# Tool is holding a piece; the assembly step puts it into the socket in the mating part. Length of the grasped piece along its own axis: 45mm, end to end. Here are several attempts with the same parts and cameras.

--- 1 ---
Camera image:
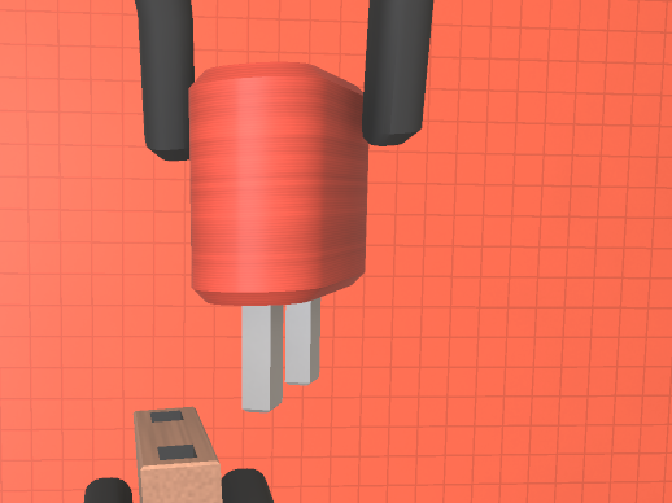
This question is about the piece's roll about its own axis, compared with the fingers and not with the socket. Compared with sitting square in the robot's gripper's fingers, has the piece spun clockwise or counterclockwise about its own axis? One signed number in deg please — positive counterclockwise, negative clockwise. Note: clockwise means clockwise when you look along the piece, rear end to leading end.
-25

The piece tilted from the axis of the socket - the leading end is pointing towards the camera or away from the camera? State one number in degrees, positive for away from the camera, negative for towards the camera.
0
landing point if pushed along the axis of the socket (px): [284, 403]

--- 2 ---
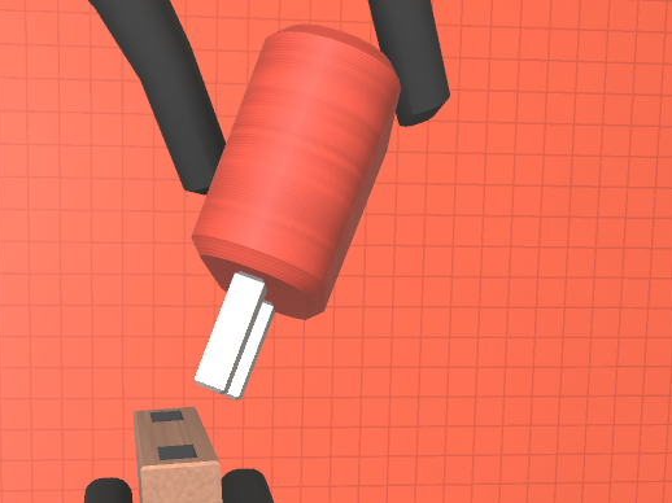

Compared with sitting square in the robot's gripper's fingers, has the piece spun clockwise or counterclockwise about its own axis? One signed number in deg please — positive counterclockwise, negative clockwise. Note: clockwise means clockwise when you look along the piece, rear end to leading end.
9

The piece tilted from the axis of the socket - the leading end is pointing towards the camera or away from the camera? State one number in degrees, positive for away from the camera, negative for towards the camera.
-11
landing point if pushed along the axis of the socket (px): [220, 420]

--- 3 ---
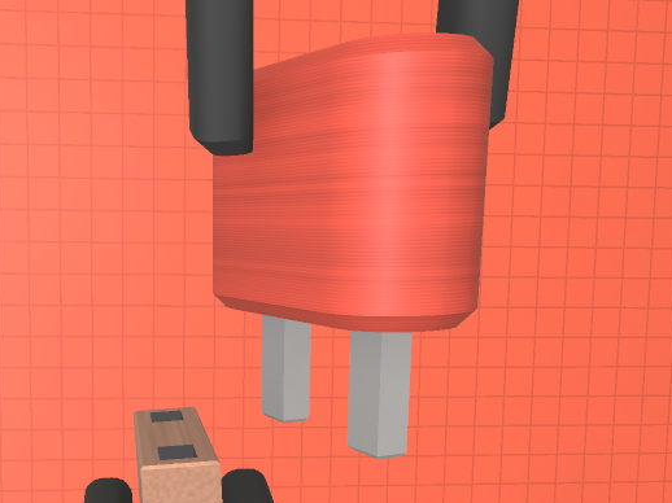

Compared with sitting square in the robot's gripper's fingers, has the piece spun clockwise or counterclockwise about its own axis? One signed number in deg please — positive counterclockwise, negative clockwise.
19

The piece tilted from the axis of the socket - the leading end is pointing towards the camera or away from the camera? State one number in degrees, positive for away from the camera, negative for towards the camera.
0
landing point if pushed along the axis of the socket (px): [326, 437]

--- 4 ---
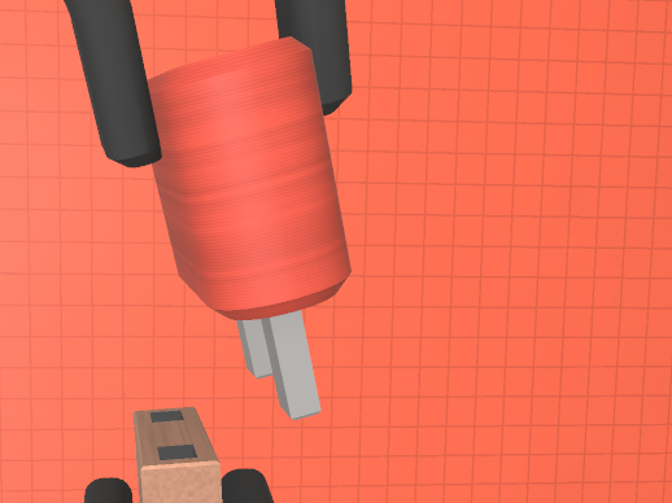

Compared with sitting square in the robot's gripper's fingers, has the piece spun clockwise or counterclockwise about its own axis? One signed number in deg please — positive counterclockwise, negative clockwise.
0

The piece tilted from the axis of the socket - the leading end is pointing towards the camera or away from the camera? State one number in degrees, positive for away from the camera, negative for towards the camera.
6
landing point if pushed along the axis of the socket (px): [282, 416]

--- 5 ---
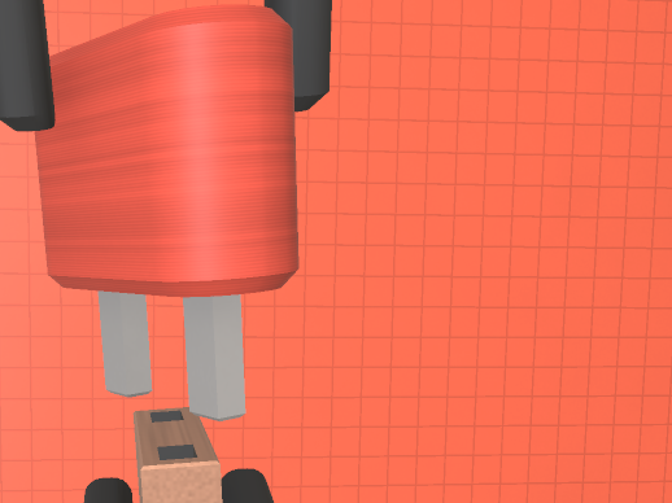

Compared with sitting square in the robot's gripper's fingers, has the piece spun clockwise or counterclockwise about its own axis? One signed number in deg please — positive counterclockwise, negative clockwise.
29

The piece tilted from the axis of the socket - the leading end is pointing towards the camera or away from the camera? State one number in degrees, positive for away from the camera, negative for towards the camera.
0
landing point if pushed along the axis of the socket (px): [172, 440]

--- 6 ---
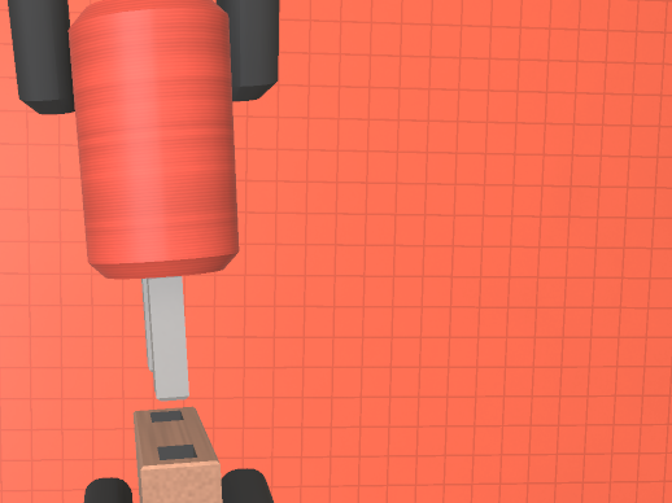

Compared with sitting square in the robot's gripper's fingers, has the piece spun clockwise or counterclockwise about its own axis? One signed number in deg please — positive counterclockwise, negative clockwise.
0

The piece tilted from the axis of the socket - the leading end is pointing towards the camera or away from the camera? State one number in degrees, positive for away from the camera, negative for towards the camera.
0
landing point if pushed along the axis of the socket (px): [169, 432]

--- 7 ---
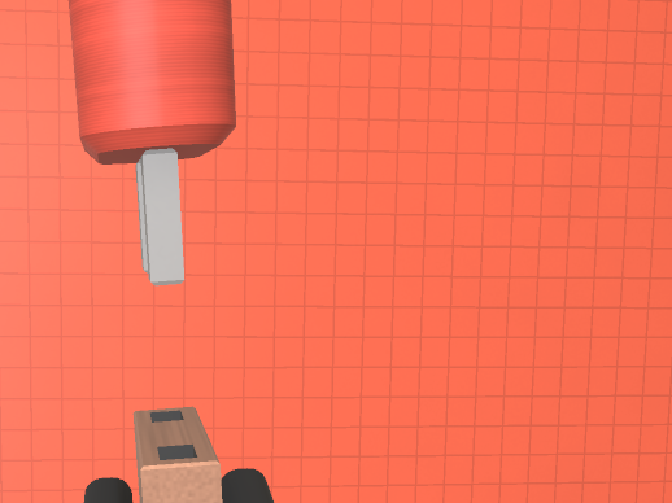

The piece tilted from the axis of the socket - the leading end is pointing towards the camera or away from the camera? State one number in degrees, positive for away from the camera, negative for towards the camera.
0
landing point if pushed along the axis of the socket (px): [171, 432]

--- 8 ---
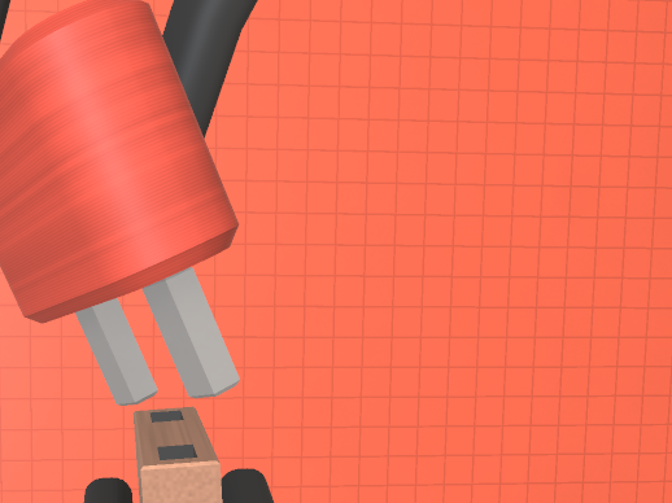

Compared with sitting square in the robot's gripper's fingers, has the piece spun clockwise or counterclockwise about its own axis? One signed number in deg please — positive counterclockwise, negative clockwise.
-6

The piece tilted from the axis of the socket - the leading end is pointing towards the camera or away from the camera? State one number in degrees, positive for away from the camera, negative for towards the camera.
-2
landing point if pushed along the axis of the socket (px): [176, 439]
